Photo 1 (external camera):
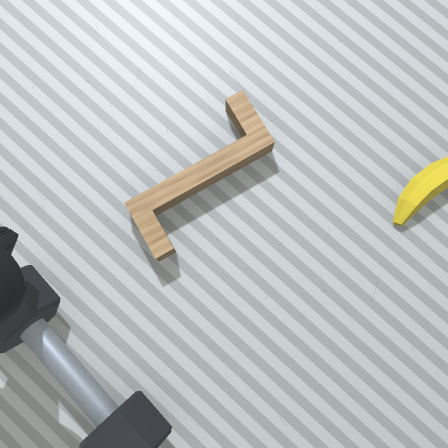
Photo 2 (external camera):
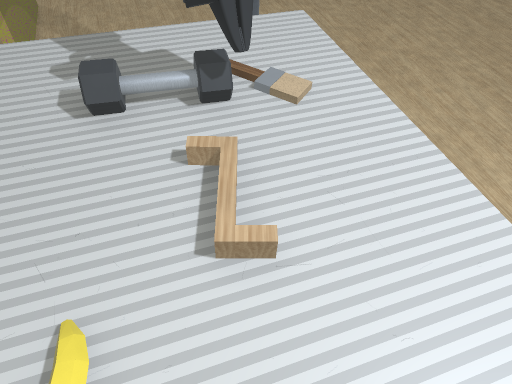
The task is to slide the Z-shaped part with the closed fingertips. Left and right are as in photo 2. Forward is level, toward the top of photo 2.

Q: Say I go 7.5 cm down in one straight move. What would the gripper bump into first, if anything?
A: The dumbbell
